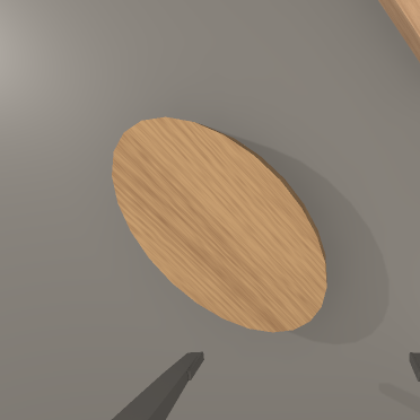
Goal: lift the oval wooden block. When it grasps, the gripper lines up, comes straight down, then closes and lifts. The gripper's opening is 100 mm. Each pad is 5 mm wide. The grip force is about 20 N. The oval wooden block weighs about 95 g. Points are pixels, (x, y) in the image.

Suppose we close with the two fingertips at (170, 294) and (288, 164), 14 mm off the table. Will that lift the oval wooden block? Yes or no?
Yes
